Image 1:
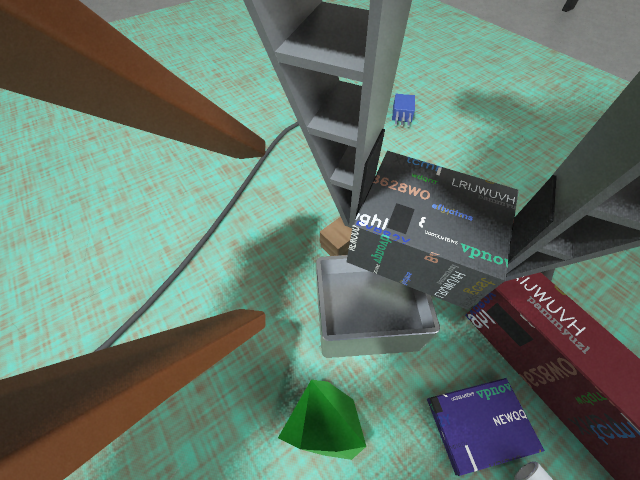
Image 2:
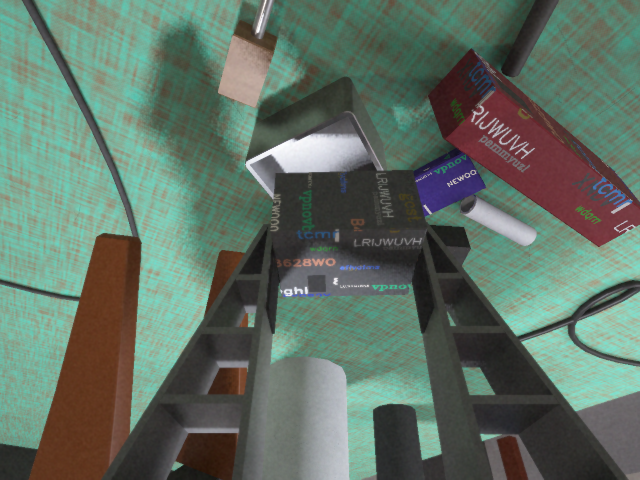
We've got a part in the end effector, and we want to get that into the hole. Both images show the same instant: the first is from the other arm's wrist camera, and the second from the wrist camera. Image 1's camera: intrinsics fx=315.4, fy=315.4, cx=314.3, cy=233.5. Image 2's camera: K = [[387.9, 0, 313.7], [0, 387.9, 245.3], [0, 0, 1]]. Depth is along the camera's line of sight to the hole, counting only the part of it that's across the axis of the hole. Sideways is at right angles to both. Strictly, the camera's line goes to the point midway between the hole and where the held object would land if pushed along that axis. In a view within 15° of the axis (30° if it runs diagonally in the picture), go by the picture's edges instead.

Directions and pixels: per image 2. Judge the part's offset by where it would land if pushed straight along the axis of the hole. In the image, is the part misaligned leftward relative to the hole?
No

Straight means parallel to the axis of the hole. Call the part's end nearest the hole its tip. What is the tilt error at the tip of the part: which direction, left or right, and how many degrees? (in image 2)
Left, 2°

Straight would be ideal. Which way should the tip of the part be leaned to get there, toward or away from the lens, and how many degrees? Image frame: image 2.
Away from the lens, 3°

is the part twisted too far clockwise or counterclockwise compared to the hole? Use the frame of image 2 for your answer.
clockwise

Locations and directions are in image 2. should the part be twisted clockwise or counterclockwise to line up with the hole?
counterclockwise

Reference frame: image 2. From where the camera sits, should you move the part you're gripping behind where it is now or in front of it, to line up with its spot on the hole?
Behind

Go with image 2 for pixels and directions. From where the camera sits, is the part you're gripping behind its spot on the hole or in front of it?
In front

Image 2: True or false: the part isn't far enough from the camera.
True
